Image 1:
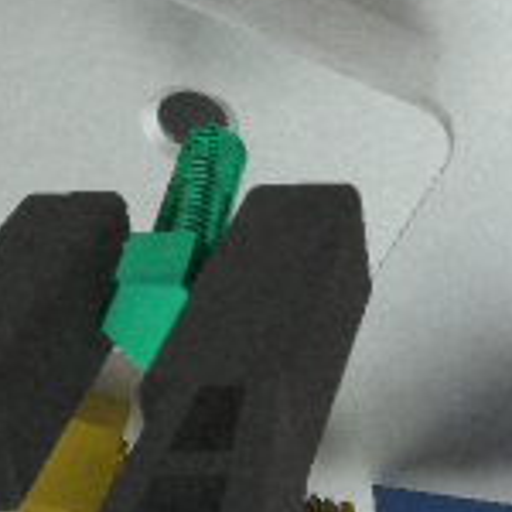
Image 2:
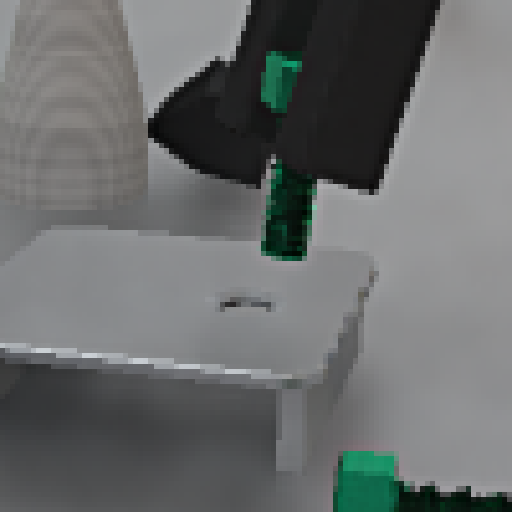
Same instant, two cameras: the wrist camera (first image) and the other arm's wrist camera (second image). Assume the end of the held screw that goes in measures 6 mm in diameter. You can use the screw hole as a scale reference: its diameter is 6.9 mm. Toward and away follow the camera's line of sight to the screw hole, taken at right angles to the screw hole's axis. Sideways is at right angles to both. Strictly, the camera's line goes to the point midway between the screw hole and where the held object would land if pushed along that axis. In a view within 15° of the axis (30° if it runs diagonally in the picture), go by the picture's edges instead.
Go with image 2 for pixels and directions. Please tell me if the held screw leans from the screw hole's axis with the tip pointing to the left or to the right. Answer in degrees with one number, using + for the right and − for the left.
-7
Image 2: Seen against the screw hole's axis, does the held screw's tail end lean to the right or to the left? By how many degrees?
Right, 7 degrees
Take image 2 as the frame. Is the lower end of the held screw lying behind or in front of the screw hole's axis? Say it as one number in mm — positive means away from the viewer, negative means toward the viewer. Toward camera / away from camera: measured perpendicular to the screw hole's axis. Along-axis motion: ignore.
-3.3
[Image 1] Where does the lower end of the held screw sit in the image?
(215, 151)
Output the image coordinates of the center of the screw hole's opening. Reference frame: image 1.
(190, 125)
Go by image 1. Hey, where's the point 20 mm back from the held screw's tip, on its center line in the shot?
(169, 294)
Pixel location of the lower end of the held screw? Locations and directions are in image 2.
(283, 253)
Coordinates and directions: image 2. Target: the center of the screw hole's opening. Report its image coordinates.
(247, 301)
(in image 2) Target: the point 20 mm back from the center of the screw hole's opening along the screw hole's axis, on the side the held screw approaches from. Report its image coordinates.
(250, 143)
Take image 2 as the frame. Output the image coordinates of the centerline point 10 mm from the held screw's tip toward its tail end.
(295, 173)
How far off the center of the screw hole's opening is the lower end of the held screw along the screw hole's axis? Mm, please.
7.3 mm
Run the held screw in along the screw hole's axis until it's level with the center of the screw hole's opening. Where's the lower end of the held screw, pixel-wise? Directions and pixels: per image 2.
(281, 311)
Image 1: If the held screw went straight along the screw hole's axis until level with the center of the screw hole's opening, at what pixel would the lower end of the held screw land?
(231, 100)
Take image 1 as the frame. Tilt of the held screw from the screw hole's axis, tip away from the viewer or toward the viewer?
Away
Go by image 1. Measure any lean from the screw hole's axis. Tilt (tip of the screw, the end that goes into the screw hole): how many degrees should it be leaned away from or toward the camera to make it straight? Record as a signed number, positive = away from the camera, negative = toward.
-7°
